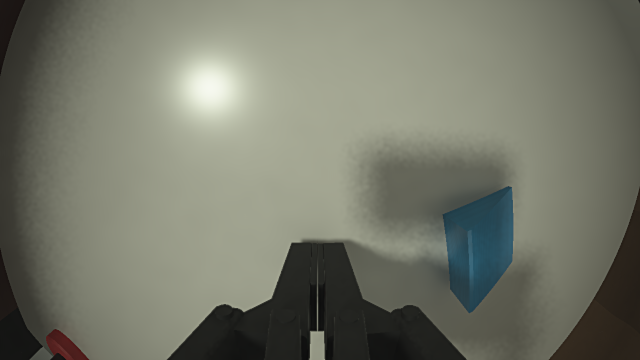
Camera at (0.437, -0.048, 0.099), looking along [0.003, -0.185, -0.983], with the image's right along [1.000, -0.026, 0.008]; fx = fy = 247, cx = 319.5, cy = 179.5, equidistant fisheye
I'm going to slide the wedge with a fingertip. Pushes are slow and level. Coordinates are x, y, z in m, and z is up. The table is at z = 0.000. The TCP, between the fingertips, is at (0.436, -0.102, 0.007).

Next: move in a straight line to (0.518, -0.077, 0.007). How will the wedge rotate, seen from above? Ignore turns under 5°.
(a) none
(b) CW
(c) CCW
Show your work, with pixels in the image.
The push goes from (317, 265) to (492, 199).
In the image, it goes mostly right.
The center of mass is at (481, 250).
The push's line passes above the center of mass.
Pushing right, above the center of mass, turns it clockwise.
Answer: b

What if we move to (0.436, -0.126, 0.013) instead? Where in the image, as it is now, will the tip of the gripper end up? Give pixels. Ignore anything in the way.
(319, 316)

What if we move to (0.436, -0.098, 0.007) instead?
(317, 256)
